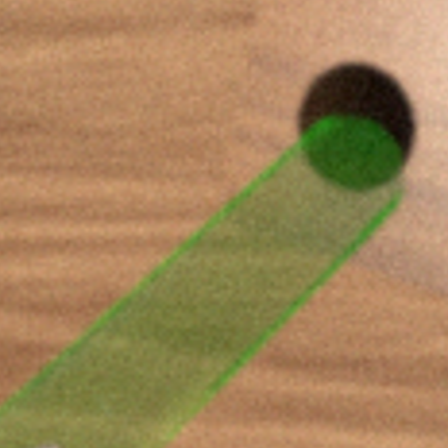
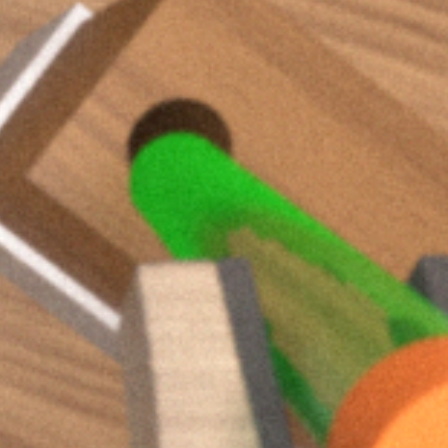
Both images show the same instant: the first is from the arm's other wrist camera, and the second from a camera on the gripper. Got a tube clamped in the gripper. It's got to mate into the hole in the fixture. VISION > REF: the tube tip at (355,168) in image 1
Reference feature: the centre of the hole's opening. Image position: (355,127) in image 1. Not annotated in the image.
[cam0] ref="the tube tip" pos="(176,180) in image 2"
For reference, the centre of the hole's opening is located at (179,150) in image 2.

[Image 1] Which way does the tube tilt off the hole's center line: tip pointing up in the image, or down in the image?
up
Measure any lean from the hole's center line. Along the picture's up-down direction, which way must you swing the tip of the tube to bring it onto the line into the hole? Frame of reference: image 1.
Downward
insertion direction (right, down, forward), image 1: [0.49, -0.38, 0.78]
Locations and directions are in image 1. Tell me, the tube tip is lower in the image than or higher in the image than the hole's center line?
lower
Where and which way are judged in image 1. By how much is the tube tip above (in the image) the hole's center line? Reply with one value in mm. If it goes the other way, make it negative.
-2.8
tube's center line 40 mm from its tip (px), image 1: (107,404)
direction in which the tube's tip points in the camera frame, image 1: [0.49, -0.55, 0.67]
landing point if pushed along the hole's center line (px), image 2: (171,180)
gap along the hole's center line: 1.6 mm
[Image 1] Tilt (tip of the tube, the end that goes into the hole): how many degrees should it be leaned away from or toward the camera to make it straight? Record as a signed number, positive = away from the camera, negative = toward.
6°
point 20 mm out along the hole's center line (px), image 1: (246,176)
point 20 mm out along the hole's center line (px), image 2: (244,139)
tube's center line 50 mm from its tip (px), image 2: (292,292)
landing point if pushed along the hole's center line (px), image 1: (363,164)
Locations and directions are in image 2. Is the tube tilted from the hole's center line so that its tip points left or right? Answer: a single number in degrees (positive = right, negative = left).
6
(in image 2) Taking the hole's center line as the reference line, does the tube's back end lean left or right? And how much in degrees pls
left, 6°
